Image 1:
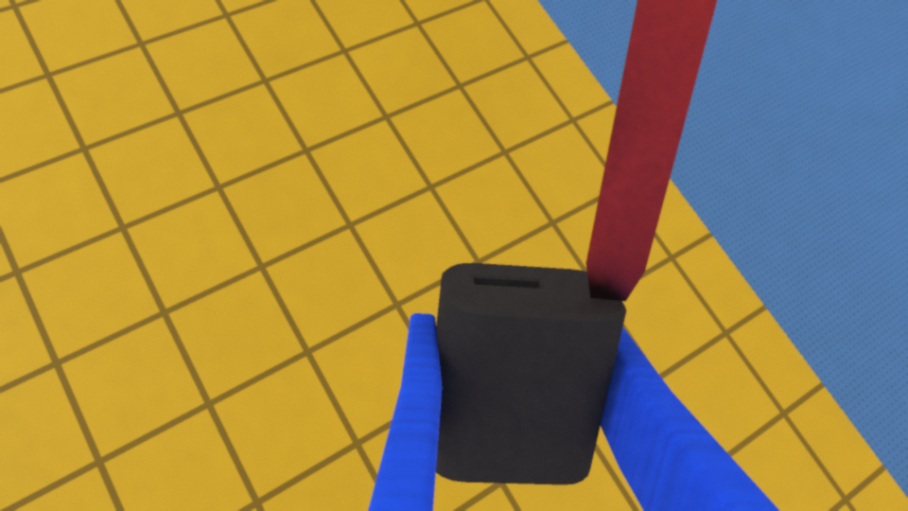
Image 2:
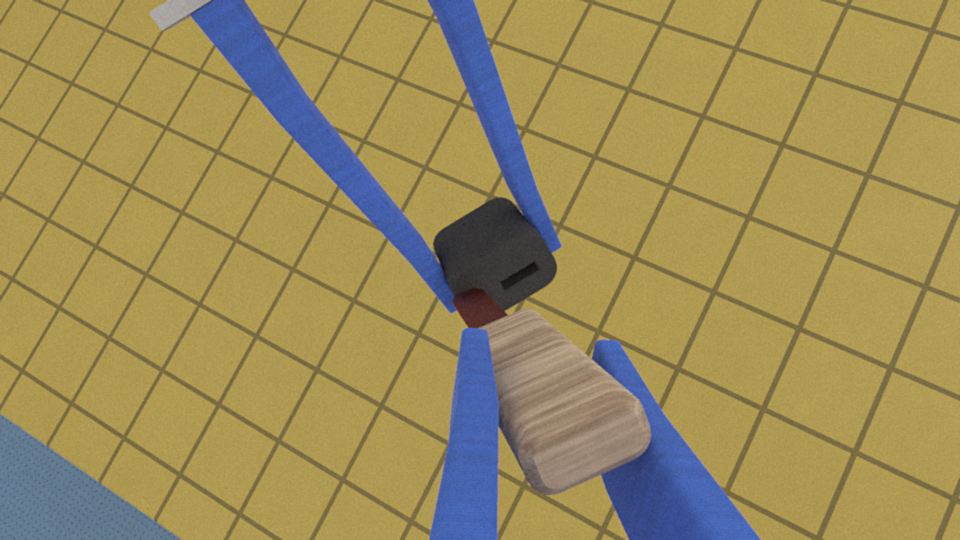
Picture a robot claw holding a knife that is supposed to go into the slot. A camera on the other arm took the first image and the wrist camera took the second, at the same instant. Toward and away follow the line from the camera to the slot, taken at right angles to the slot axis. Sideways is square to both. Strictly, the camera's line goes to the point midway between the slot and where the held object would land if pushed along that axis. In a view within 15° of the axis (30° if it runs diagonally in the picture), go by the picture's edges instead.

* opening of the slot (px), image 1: (507, 281)
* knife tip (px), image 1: (607, 298)
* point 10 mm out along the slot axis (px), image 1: (514, 235)
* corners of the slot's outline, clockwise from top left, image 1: (473, 275), (539, 279), (542, 287), (475, 283)
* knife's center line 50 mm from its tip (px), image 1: (665, 50)
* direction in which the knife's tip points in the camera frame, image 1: [-0.03, 0.79, 0.61]
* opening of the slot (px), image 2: (520, 276)
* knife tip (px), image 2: (464, 292)
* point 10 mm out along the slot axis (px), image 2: (528, 288)
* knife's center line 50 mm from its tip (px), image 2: (491, 326)
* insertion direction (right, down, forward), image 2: [-0.22, -0.40, 0.89]
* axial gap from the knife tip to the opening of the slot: 0.0004 m
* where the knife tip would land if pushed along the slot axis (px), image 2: (464, 291)
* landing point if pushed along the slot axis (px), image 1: (607, 300)

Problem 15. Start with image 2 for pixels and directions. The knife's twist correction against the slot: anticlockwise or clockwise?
The twist correction is anticlockwise.

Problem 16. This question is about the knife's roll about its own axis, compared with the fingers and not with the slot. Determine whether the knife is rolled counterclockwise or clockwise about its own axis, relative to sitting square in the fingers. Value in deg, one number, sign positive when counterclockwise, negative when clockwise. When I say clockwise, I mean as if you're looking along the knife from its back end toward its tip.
+28

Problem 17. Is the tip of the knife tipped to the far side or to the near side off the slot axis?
far side

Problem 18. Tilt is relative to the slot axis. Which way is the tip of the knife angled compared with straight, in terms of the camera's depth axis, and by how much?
Away from the camera, 14°
